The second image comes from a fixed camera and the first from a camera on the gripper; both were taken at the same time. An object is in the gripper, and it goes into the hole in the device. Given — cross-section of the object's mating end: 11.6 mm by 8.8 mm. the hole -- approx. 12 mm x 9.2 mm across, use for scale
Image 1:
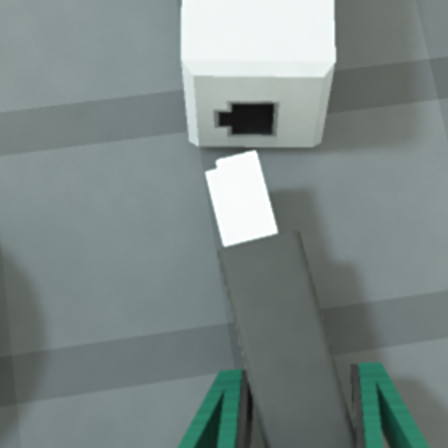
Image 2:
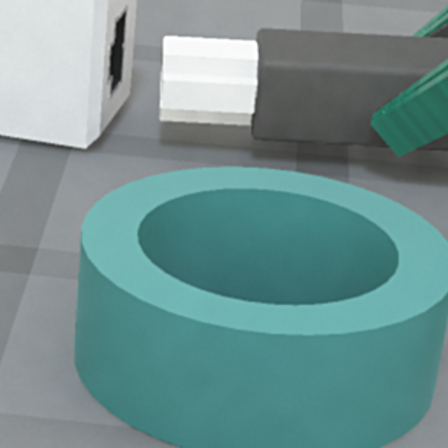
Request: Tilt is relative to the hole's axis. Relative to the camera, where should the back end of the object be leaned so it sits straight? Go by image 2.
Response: Toward the camera

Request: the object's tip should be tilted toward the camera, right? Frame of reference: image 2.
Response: no

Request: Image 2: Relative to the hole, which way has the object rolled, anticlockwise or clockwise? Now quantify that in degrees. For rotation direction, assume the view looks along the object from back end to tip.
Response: 6 degrees anticlockwise

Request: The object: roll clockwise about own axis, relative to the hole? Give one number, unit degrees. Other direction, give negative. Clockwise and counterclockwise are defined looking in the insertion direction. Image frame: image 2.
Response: -6

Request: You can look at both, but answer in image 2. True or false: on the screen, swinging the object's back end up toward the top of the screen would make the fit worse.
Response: True

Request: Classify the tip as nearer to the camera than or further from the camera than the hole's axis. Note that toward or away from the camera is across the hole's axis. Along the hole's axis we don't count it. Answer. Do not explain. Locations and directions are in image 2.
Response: Nearer
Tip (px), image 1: (239, 168)
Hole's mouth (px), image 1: (252, 119)
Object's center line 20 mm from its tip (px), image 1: (267, 279)
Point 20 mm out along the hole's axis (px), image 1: (253, 231)
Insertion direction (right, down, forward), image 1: [-0.02, -0.96, 0.28]
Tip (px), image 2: (161, 78)
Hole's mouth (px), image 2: (118, 52)
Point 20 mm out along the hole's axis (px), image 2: (239, 70)
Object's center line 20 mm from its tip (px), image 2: (285, 85)
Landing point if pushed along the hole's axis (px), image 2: (113, 71)
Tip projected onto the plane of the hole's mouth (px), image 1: (239, 125)

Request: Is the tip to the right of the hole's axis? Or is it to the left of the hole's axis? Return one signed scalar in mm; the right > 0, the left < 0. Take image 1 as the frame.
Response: -2.3

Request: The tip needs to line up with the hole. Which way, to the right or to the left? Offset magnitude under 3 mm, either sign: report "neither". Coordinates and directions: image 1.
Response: neither
